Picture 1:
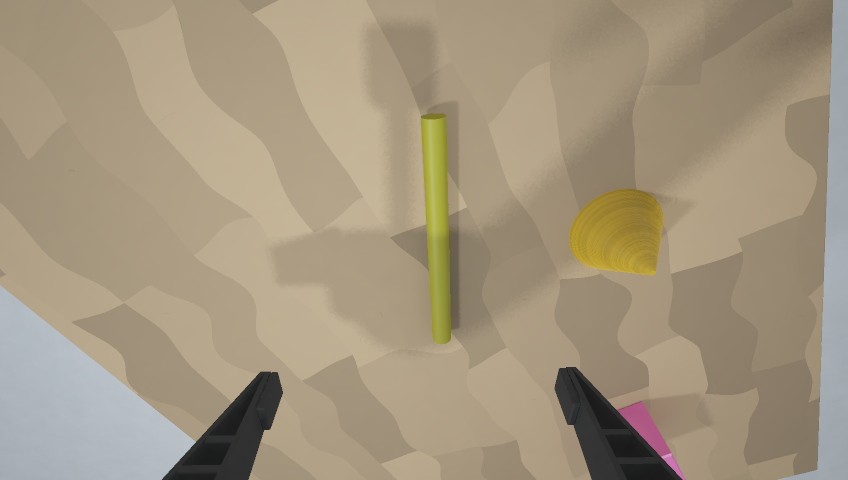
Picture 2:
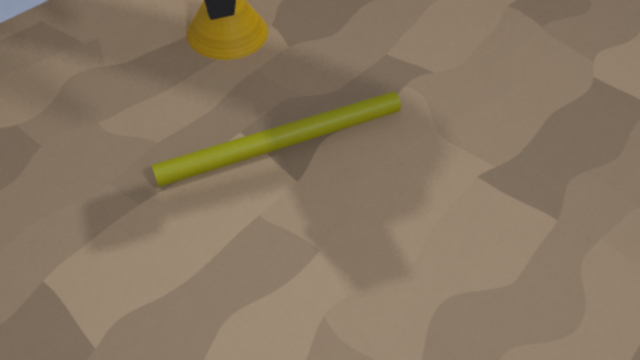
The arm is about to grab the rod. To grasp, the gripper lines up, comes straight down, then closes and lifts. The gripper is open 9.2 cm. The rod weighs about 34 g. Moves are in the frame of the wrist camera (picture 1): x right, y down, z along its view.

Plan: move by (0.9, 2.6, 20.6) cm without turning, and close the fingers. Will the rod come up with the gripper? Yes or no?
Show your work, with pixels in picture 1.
Open fingertips: (378, 327) and (487, 325)
Their height above the table: 0.7 cm
Way in: clear.
The fingers overlap it by 0.9 cm from their tips.
Width at the pads: 1.5 cm
Once gripped, the pads press on it head-on.
Weight: about 34 g
Center of mass: (438, 244), 8.2 cm horizontally from the middle of where it's gripped
The pads can hold that.
Answer: Yes
